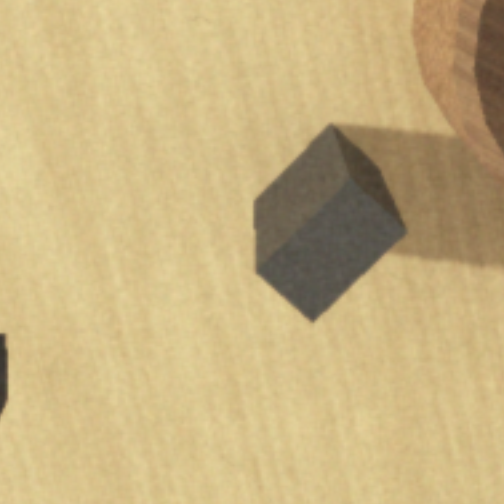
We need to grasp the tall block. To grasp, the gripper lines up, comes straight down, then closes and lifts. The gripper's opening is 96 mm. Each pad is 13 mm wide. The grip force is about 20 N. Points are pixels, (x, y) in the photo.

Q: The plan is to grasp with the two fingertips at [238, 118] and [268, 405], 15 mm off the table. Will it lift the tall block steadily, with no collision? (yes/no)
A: no
